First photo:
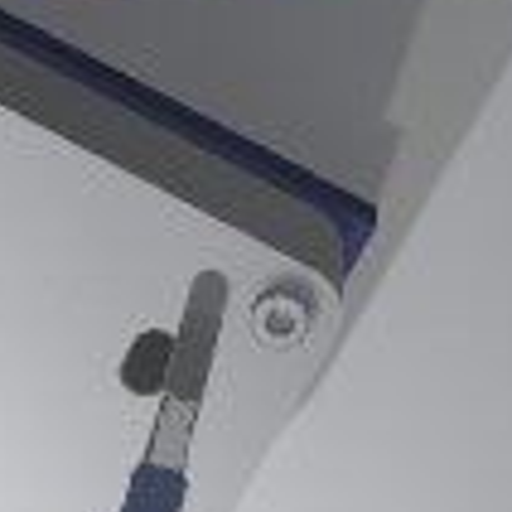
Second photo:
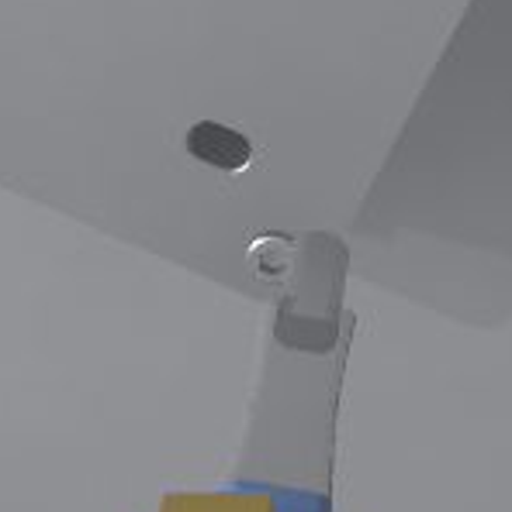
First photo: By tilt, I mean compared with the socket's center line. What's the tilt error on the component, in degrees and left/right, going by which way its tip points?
2.6° right
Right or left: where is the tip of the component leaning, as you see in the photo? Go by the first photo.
right
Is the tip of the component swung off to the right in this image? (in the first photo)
Yes.
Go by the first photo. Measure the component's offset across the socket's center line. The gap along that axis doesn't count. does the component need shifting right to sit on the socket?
no
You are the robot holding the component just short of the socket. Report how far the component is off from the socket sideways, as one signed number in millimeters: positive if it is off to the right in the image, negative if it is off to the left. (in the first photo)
+4.4 mm
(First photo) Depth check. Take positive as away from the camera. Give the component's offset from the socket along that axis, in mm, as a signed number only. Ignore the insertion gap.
-11.4
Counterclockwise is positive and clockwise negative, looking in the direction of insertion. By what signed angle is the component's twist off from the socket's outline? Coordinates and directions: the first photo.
+15.5°
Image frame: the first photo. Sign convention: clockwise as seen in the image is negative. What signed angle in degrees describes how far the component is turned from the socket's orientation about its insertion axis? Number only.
15.5
